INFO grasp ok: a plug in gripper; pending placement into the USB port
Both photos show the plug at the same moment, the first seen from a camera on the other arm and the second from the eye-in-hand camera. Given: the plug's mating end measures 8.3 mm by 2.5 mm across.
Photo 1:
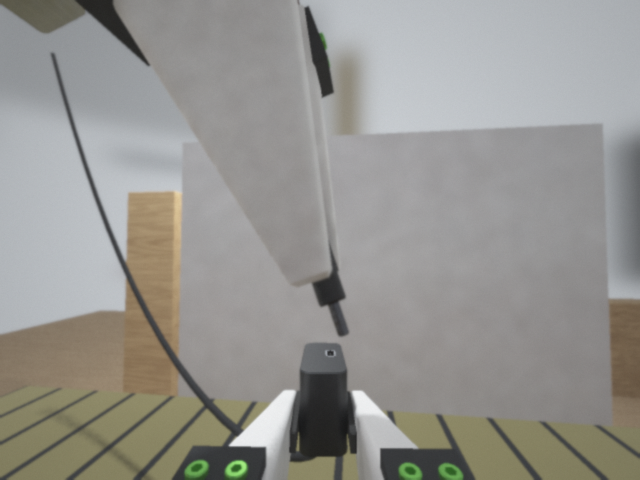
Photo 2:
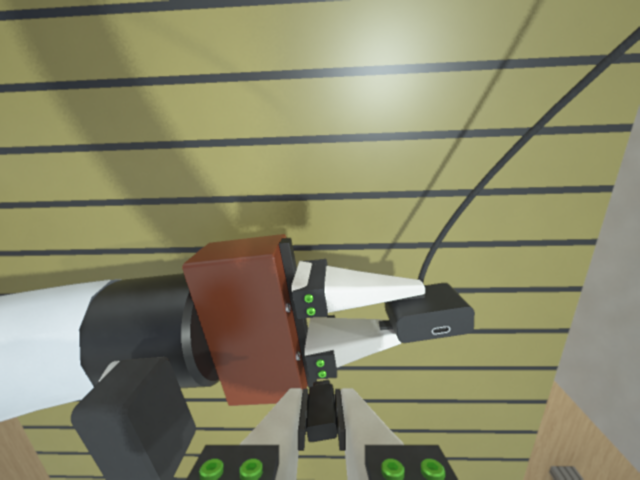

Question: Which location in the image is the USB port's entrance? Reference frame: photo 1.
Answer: (330, 353)
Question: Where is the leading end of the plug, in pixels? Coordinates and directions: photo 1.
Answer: (342, 332)
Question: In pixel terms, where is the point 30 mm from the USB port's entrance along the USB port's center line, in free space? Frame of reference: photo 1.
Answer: (330, 284)
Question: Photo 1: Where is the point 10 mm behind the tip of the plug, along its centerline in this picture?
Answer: (327, 287)
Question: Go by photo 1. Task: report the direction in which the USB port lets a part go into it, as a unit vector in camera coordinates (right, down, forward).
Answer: [0.00, 0.99, -0.10]
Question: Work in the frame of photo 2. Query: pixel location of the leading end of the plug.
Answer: (321, 382)
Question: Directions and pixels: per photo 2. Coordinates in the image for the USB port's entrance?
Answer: (440, 330)
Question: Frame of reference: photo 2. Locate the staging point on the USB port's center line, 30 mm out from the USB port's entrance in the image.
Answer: (470, 373)
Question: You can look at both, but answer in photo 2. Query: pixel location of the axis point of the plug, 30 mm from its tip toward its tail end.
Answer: (321, 424)
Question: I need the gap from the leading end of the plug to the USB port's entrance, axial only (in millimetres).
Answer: 23 mm
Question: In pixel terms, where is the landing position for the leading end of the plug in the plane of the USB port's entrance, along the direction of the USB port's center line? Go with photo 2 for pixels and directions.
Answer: (320, 348)
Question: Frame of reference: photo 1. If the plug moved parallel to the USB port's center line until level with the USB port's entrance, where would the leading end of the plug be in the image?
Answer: (343, 446)
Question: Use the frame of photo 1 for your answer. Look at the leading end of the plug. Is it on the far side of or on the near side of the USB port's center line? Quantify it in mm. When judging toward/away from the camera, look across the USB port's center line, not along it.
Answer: Near side, 66 mm
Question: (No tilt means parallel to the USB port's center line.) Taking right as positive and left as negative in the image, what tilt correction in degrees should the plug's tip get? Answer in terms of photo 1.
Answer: -19°
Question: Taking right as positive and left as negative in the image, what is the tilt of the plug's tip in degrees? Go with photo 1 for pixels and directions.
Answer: 19°
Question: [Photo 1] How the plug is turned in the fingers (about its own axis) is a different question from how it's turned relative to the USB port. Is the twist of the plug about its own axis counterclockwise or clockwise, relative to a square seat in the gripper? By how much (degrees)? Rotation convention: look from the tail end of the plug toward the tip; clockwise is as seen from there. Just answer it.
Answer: Counterclockwise, 10 deg
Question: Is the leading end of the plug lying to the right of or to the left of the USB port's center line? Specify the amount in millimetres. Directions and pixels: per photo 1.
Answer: Right, 4 mm
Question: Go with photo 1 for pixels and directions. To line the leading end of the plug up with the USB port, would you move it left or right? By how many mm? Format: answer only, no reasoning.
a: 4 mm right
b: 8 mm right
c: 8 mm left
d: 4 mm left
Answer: d
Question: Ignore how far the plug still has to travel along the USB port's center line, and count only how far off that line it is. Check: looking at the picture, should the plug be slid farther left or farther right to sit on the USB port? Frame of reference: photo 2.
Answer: Farther right
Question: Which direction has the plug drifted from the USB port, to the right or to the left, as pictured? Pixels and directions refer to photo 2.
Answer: It has drifted to the left.
